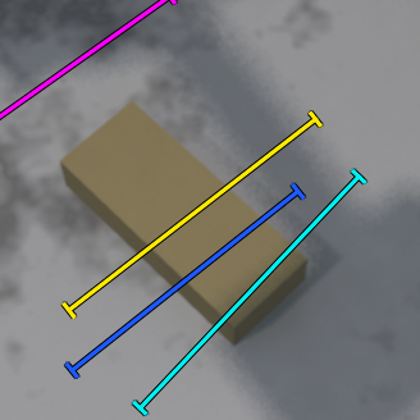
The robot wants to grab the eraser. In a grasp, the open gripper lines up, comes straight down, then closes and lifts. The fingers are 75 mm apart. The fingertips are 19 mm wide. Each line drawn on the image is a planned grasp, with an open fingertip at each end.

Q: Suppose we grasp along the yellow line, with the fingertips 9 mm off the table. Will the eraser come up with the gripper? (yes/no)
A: yes
